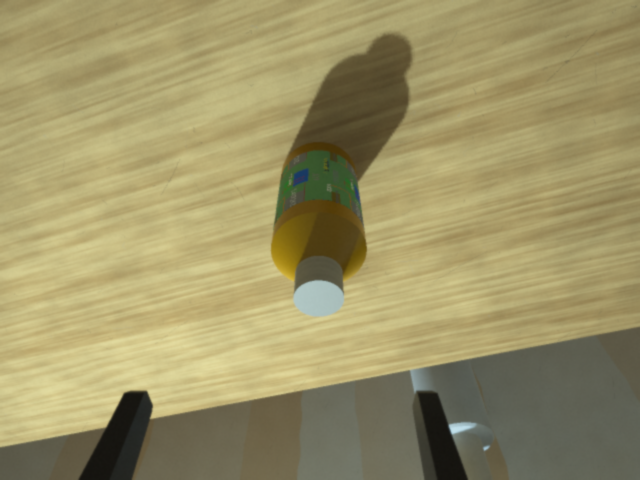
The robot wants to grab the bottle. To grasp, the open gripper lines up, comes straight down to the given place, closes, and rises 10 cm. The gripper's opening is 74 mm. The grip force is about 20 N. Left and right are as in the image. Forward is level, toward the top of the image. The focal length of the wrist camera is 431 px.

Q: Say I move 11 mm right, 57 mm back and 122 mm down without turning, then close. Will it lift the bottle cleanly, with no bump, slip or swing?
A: Yes
